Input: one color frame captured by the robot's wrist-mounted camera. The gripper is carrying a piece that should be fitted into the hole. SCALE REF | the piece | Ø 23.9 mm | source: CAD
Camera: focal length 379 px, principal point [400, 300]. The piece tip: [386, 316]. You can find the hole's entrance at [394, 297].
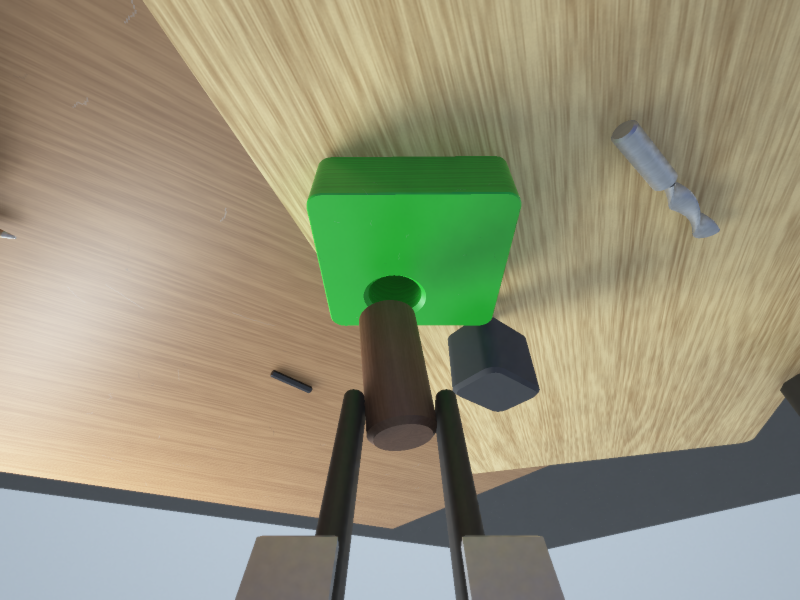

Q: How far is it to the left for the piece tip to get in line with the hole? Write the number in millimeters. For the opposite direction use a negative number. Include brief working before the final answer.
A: Tip at [386, 316], hole at [394, 297]
Gap along the axis ≈ 14.4 mm
Pushed straight in, it lands at [387, 291]
Its miss has a component of 7.2 px to the left
Scale that way ≈ 2.2 px/mm
Offset = 7.2 / 2.2 = 3.3 mm
=> -3.3
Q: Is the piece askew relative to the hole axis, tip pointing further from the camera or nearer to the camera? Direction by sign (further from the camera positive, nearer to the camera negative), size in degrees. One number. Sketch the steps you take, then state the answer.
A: If it were straight, the piece would be seen about 50° from end-on
It's seen about 49° from end-on
Its tail end leans 50 - 49 = 1° nearer to the camera, so its tip points further from the camera
=> 1
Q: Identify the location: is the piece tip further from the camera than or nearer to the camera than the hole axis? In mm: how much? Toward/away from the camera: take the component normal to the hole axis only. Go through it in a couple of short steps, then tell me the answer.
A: Tip at [386, 316], hole at [394, 297]
Gap along the axis ≈ 14.4 mm
Pushed straight in, it lands at [387, 291]
Its miss has a component of 5.6 px nearer to the camera
Scale that way ≈ 1.52 px/mm
Offset = 5.6 / 1.52 = 3.7 mm
=> 3.7 mm nearer
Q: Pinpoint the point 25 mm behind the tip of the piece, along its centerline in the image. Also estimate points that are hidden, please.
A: [393, 365]
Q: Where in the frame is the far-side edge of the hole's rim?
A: [394, 315]
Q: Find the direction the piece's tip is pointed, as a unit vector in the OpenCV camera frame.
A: [-0.12, -0.72, 0.69]
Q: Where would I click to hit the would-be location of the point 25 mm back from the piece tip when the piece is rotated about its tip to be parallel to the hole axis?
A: [384, 366]
